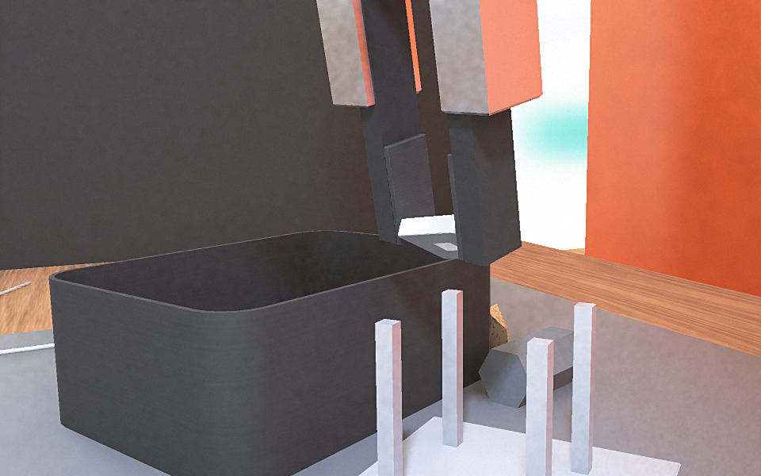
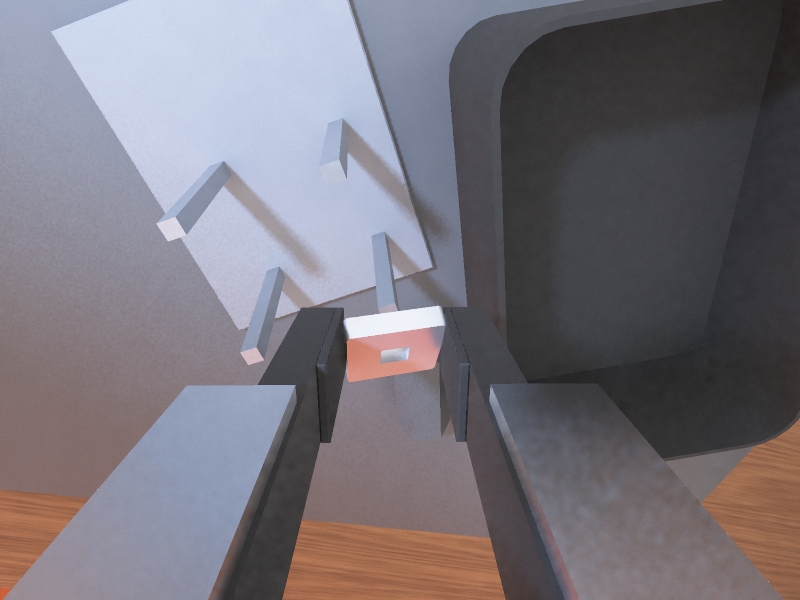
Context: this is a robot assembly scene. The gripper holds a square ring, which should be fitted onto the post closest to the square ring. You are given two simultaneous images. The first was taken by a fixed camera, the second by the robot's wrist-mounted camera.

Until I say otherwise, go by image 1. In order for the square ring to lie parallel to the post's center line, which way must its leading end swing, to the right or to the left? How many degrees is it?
right, 11 deg

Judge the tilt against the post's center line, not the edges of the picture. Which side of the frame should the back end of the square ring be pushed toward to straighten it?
Left

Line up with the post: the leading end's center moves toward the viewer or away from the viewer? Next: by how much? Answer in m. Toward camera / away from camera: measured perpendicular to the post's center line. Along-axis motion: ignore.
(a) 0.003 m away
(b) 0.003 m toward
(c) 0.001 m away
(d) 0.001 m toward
a

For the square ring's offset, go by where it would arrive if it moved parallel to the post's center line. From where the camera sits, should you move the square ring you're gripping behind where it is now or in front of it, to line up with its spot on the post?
Behind

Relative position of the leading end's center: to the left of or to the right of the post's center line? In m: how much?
left, 0.002 m

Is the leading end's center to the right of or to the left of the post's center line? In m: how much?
left, 0.002 m

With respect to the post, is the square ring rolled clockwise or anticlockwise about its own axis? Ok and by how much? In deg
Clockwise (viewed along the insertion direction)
clockwise, 19 deg

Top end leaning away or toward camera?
away
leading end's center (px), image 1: (448, 246)
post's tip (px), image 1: (452, 291)
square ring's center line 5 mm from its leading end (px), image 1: (450, 234)
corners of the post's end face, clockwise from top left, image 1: (441, 292), (448, 289), (463, 290), (456, 293)
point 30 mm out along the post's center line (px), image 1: (452, 215)
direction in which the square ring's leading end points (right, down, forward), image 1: [-0.21, 0.94, -0.25]
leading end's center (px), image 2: (390, 335)
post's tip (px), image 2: (389, 312)
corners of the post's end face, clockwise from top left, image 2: (377, 308), (395, 302), (400, 317), (383, 322)
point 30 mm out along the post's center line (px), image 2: (396, 367)
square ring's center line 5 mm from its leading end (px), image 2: (393, 349)
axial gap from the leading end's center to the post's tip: 0.018 m
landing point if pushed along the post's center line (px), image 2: (386, 305)
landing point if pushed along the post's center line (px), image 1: (448, 293)
